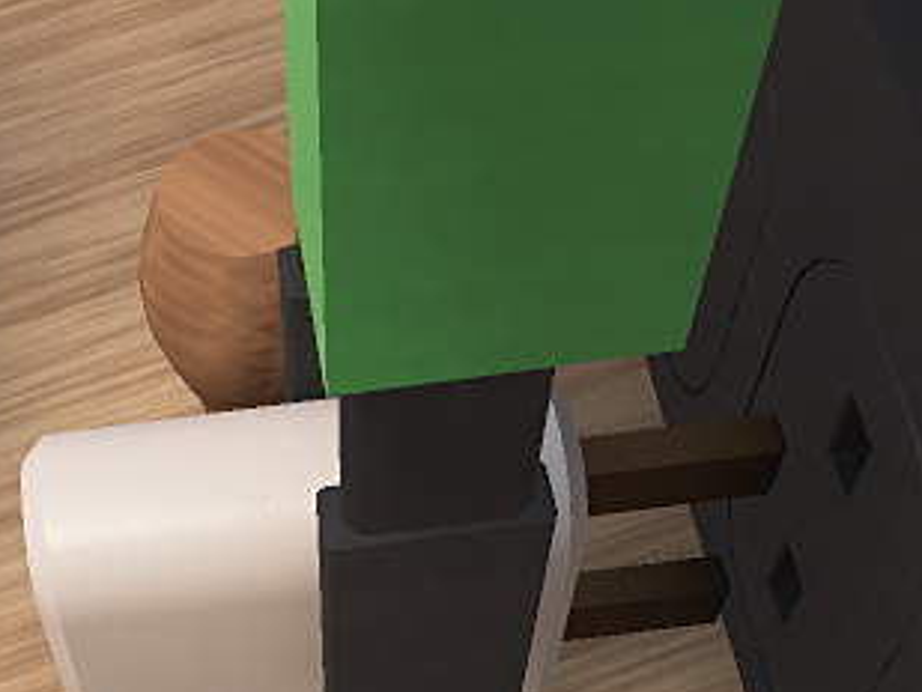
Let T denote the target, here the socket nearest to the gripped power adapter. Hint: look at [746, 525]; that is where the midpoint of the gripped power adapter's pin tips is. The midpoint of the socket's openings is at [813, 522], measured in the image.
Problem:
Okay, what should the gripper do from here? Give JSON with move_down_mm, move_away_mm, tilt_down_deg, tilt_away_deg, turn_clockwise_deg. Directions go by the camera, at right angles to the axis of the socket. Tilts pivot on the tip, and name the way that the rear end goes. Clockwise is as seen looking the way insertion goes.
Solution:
{"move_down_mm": 0.5, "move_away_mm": -0.4, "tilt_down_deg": 0, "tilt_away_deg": 0, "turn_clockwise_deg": 0}

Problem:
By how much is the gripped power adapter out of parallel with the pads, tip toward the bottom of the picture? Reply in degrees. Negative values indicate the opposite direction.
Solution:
0
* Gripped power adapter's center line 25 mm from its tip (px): [477, 559]
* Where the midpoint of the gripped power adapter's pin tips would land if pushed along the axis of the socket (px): [811, 517]
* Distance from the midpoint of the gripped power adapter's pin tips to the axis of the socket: 1 mm
